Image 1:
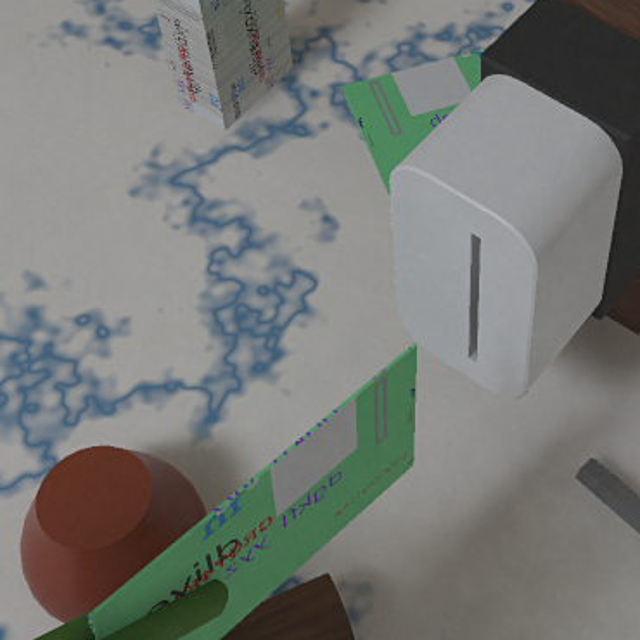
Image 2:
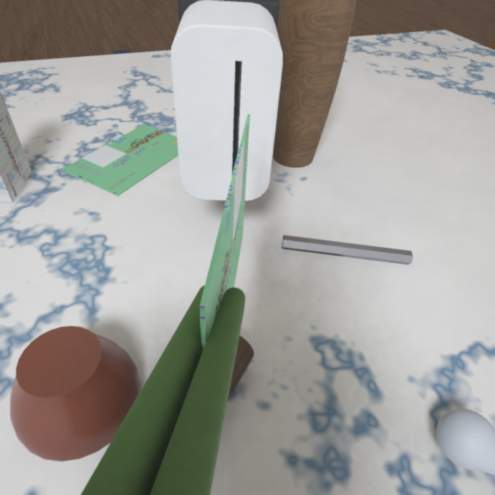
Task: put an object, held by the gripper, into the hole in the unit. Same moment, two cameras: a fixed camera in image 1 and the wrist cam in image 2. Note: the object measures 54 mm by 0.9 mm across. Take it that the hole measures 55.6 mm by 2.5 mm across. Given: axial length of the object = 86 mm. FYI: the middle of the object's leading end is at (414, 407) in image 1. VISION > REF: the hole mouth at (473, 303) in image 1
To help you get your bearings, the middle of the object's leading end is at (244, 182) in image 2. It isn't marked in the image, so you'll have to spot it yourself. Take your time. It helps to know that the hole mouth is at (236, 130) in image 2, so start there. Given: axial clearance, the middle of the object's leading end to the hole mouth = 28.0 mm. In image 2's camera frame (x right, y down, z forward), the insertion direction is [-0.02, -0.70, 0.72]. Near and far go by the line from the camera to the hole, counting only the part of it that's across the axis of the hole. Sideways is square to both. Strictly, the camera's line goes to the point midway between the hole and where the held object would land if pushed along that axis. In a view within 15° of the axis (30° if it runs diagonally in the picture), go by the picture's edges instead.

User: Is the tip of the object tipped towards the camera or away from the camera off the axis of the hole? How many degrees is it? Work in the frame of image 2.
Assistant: Away, 3.6 degrees
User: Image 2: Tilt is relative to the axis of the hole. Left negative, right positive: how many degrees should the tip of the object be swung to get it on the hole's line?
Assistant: -6.8°
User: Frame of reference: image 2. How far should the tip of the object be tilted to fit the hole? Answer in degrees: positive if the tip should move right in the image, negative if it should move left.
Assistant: -6.8°
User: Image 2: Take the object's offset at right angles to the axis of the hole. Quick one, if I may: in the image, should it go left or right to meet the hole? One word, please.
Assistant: left
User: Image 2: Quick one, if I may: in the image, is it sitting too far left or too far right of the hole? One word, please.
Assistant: right
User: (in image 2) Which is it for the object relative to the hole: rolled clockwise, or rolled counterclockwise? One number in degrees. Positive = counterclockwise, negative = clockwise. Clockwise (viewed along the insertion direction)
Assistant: 0.0
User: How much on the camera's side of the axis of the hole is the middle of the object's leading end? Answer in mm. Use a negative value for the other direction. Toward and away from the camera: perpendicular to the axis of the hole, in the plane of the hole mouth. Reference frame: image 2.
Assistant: -7.3
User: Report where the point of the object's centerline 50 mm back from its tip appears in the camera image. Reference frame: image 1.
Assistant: (249, 550)
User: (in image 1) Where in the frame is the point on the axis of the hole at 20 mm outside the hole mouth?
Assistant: (423, 360)
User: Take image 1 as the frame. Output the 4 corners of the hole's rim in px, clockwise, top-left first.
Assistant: (471, 233), (480, 238), (476, 364), (468, 359)
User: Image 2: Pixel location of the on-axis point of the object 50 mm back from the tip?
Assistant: (227, 273)
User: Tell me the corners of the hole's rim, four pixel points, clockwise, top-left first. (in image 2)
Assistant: (235, 61), (242, 61), (236, 184), (231, 184)
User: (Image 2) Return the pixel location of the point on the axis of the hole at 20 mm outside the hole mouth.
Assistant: (236, 155)
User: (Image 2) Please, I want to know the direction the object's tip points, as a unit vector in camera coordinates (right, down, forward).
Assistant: [0.10, -0.65, 0.76]
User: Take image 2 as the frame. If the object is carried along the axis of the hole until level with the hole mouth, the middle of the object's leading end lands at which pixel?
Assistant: (243, 145)
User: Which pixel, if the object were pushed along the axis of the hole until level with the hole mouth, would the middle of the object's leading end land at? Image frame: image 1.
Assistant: (485, 326)
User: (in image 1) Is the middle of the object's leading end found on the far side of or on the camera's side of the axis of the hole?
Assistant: Far side
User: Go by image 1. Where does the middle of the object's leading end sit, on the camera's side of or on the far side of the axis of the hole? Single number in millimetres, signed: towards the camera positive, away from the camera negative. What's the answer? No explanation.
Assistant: -5.4
